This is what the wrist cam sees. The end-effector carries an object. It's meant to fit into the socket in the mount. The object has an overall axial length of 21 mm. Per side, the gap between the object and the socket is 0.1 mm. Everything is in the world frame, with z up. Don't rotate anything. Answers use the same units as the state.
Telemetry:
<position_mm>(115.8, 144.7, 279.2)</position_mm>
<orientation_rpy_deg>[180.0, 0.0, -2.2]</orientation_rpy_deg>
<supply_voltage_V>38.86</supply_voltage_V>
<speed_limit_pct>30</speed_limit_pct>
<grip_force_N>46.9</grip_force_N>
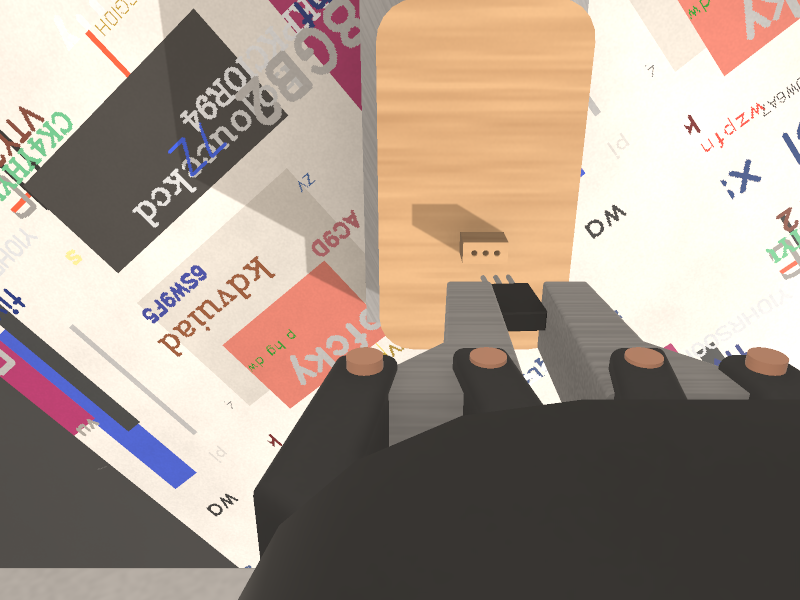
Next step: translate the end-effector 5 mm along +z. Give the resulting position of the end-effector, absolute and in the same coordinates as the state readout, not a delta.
(115.8, 144.7, 284.2)
